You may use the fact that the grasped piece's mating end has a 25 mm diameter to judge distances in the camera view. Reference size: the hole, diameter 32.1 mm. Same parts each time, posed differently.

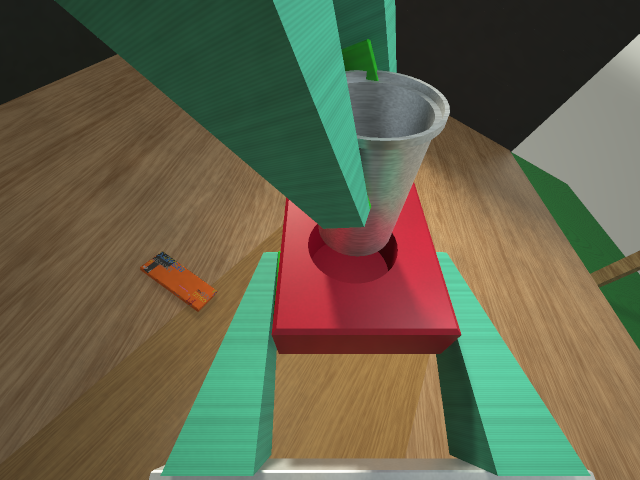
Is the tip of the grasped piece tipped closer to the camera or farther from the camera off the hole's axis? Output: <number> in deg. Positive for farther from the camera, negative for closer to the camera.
-0.4

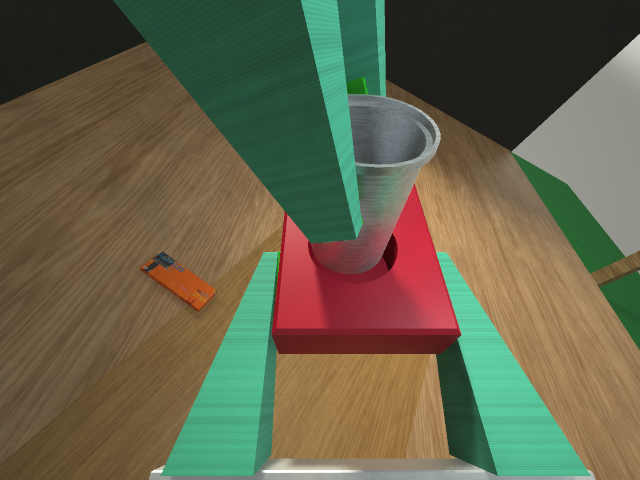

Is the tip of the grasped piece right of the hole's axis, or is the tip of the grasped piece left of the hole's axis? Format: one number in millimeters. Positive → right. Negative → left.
-1.8

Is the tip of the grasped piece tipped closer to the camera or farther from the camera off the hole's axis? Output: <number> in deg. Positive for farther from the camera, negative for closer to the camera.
-2.3

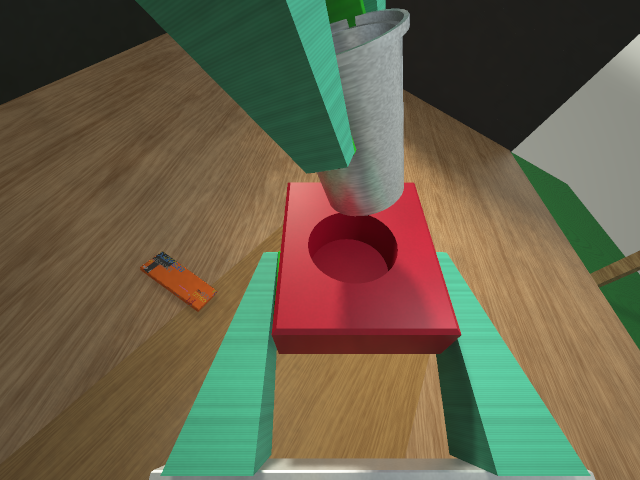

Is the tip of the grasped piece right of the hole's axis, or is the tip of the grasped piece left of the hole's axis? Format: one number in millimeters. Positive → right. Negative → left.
1.3

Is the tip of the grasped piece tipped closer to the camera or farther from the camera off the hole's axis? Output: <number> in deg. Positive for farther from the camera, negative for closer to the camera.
-2.9
